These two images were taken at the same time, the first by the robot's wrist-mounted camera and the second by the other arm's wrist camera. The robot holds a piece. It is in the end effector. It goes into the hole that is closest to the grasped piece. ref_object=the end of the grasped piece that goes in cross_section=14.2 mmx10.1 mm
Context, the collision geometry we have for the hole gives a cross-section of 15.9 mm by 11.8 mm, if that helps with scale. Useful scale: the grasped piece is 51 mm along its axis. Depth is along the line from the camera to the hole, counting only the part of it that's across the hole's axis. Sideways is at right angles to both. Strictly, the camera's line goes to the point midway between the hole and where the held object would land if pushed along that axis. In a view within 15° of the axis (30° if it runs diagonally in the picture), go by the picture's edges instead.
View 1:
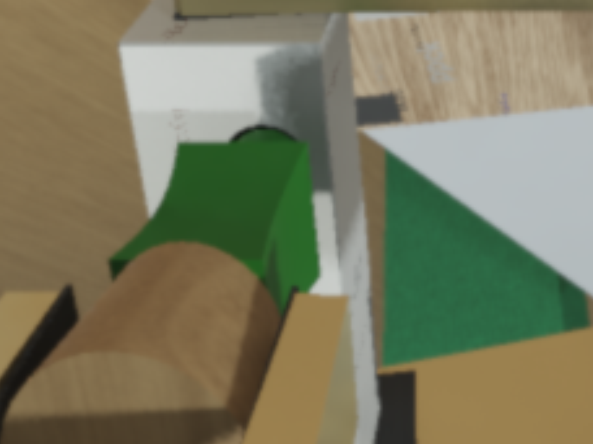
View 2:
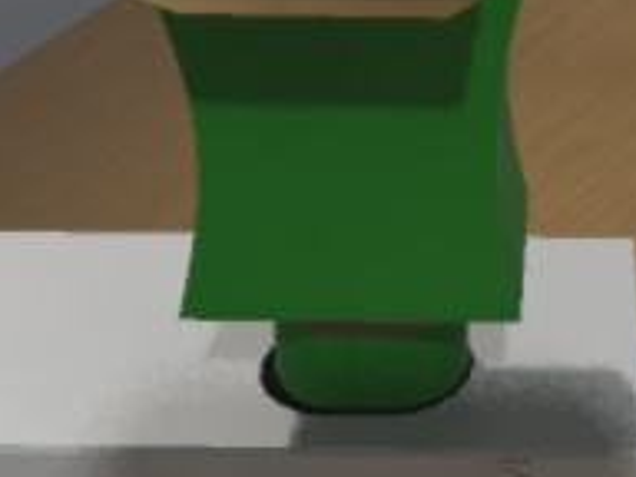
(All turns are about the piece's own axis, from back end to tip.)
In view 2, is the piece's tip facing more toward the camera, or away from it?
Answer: away

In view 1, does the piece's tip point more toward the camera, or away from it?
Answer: away
